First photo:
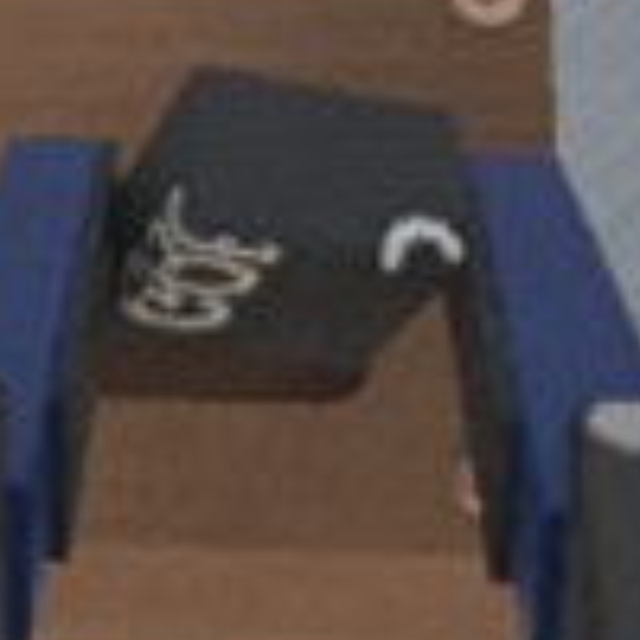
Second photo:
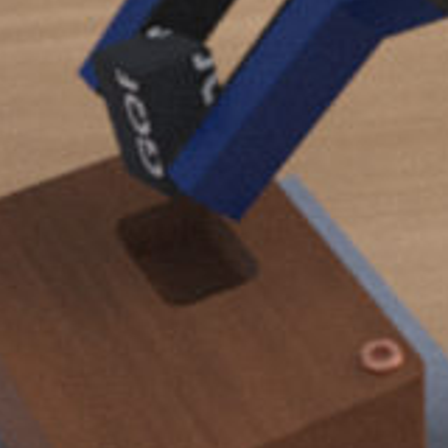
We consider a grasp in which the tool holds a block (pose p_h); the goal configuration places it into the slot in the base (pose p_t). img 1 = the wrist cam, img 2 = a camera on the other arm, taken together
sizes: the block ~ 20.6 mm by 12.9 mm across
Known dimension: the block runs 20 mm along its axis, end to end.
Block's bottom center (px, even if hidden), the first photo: [240, 274]
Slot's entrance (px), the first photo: [223, 304]
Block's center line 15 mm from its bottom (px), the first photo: [304, 195]
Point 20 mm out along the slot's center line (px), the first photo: [196, 195]
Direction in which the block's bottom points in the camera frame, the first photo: [-0.26, 0.54, 0.80]
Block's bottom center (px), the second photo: [185, 175]
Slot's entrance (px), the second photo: [185, 248]
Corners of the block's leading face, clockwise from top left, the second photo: [131, 174], [195, 151], [241, 175], [174, 200]
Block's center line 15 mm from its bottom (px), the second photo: [157, 82]
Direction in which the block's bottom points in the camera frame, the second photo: [0.21, 0.87, 0.45]
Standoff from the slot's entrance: 11.9 mm
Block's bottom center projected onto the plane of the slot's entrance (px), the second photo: [193, 232]
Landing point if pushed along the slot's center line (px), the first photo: [254, 336]

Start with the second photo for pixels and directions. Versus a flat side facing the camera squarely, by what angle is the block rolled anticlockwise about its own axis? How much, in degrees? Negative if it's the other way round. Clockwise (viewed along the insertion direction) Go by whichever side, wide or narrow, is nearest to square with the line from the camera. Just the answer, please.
+17

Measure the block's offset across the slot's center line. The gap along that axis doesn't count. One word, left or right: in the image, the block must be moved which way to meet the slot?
left

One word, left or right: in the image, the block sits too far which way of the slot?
right

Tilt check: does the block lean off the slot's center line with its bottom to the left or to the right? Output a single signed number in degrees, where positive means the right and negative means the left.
+7

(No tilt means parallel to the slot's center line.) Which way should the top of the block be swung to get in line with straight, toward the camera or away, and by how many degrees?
Toward the camera, 22°

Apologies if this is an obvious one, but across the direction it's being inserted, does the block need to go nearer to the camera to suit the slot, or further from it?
nearer
